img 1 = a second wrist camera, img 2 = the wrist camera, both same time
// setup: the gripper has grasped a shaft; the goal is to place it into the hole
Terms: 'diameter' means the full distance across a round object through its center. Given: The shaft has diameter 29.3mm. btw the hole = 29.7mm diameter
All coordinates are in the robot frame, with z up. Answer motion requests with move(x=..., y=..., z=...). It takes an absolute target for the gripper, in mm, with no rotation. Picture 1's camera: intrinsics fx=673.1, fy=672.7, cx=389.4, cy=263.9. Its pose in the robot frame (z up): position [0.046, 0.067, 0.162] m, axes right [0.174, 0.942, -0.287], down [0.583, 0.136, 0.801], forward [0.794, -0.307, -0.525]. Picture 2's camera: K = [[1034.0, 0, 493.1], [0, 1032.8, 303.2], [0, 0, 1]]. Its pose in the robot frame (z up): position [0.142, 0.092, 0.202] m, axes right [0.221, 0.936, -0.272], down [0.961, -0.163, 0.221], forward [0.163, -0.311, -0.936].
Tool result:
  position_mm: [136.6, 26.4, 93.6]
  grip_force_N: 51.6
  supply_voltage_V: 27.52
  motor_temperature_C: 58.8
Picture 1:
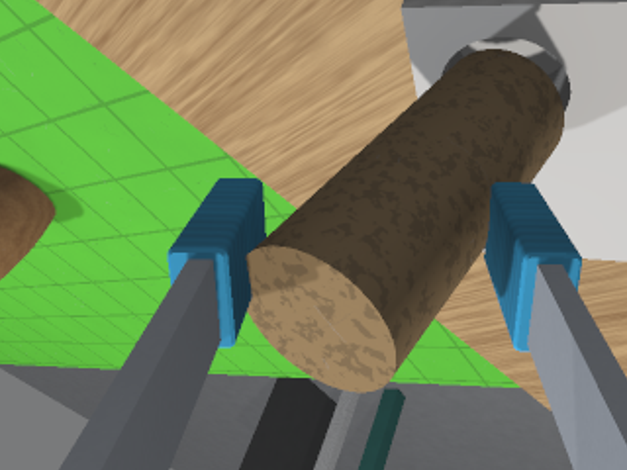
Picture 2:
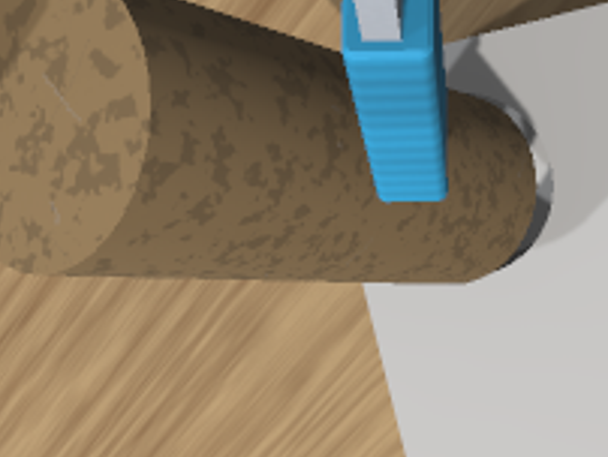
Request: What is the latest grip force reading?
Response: 51.6 N
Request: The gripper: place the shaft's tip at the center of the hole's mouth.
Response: move(x=136.6, y=25.8, z=86.8)
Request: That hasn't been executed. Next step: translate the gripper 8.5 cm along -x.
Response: move(x=51.6, y=26.4, z=93.6)
